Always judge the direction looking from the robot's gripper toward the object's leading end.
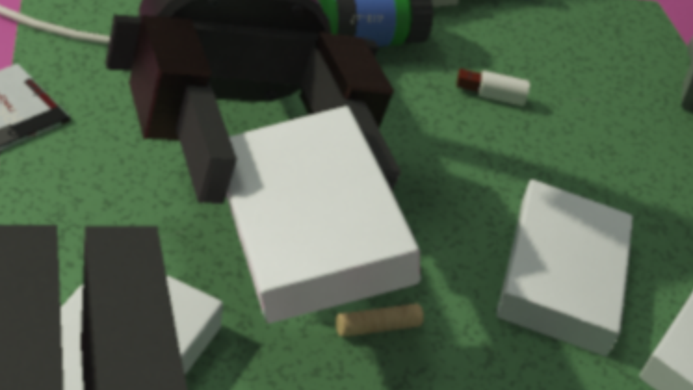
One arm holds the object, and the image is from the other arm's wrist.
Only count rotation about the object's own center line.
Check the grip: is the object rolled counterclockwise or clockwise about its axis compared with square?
clockwise

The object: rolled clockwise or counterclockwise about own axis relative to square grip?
clockwise
